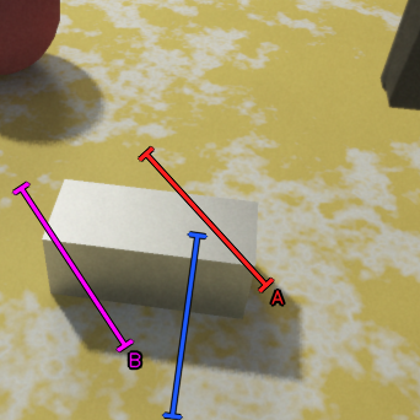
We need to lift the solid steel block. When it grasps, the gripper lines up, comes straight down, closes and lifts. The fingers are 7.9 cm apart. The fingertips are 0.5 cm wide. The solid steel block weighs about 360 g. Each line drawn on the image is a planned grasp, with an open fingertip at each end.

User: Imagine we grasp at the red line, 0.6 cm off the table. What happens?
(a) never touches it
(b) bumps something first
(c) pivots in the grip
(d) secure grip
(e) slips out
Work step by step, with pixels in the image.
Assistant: Open fingertips: [146, 153] and [266, 285]
Way in: clear.
The fingers overlap it by 2.0 cm from their tips.
They meet a corner or a slope.
That's too steep for friction to hold.
Answer: e
